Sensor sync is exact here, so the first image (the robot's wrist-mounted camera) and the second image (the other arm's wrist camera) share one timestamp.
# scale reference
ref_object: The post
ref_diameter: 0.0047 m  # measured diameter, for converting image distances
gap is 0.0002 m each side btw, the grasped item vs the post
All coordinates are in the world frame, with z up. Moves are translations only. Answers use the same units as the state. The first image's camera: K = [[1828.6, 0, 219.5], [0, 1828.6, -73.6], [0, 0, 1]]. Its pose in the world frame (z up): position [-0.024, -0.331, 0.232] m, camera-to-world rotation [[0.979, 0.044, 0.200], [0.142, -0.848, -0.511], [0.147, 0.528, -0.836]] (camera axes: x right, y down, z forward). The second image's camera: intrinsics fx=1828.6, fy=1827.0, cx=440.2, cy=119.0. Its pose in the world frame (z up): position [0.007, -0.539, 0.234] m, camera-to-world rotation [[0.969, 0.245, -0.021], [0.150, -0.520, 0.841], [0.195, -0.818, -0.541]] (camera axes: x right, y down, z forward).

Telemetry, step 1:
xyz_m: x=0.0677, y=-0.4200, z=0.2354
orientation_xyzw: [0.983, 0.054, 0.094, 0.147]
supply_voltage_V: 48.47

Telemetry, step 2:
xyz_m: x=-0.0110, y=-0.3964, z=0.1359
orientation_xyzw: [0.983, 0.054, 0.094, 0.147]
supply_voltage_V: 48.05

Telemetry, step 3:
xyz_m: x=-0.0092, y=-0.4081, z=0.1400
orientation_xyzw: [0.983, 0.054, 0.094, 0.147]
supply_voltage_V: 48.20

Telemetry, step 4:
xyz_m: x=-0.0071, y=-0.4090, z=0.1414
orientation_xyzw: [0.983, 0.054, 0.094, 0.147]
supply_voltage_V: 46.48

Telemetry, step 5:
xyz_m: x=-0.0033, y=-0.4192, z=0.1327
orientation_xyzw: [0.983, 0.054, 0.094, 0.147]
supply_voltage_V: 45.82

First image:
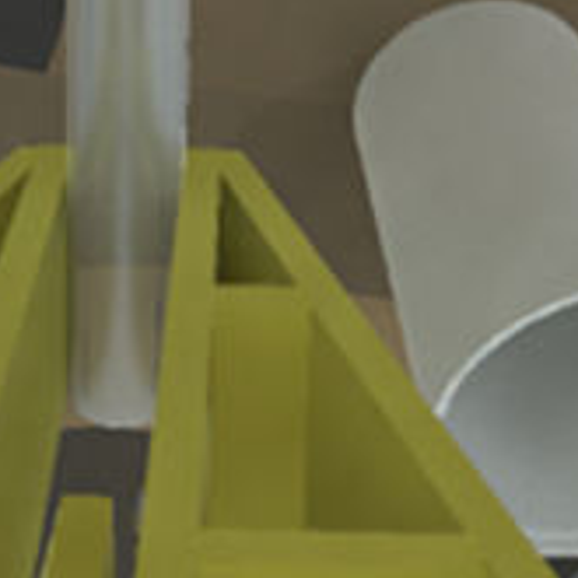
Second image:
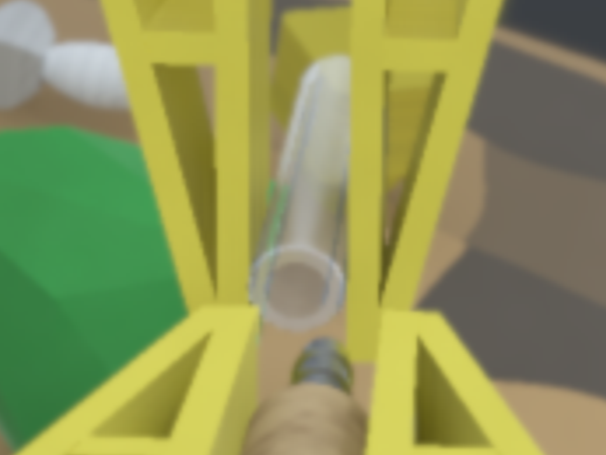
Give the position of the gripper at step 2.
x=-0.0110, y=-0.3964, z=0.1359
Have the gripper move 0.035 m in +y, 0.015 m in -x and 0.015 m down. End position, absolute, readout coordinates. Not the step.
x=-0.0183, y=-0.3842, z=0.1177
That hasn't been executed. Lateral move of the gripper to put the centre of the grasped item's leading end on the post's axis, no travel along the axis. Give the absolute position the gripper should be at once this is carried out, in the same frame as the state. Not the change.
x=0.0000, y=-0.4194, z=0.1311
